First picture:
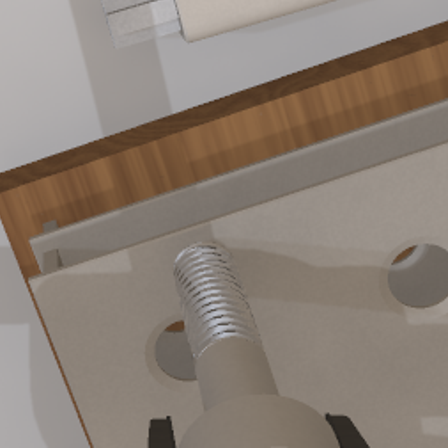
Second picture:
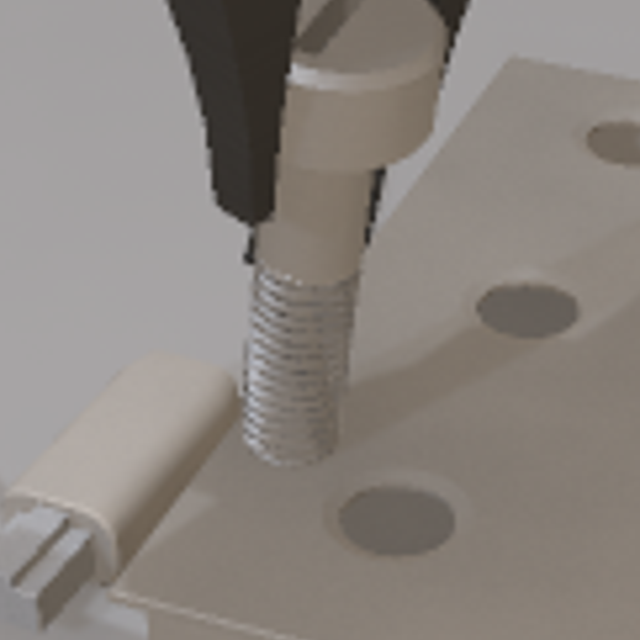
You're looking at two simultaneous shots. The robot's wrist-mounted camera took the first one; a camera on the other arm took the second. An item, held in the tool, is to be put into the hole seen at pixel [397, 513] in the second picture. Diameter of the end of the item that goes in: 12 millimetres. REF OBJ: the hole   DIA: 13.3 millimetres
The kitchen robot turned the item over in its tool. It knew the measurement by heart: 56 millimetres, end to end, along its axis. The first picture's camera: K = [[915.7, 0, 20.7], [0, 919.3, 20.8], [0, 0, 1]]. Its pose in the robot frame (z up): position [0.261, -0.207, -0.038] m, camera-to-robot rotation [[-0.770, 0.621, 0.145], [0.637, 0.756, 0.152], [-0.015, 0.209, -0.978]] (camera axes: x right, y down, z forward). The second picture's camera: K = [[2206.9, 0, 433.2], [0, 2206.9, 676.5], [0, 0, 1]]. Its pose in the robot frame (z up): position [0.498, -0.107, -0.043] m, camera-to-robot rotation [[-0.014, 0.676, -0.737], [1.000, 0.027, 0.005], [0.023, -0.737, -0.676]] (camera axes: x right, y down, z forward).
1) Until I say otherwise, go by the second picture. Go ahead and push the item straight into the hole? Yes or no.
No. Swing the item's back end 6° left and 6° away from the camera, pivoting on its tip. Move the item 12.5 mm right and 13.8 mm towards the camera. Then slide it straight in.
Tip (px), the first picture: (203,266)
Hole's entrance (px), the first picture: (189,352)
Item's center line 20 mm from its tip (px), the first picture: (223,338)
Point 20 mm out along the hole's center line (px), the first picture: (208,418)
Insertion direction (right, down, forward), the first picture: [0.02, -0.21, 0.98]
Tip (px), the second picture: (289,435)
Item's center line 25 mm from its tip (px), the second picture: (307,264)
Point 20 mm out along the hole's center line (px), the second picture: (400,367)
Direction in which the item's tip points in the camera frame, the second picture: [-0.13, 0.66, 0.74]
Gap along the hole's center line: 0.9 mm
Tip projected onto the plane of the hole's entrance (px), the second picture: (289,441)
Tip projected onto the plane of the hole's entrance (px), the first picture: (202,264)
